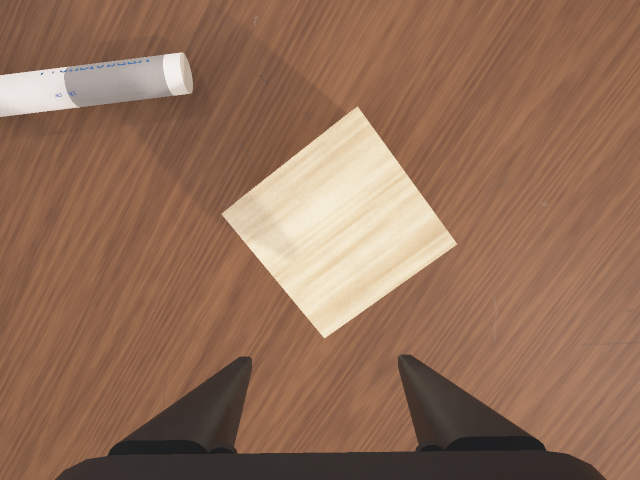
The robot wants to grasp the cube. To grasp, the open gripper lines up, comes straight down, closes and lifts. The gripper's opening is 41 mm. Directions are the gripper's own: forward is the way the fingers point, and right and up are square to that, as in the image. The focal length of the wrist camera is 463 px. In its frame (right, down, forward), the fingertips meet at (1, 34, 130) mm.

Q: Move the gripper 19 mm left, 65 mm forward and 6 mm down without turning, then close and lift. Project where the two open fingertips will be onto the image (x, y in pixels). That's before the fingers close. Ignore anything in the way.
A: (230, 302) and (328, 301)

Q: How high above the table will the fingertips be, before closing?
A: 24 mm

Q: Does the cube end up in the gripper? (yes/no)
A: no
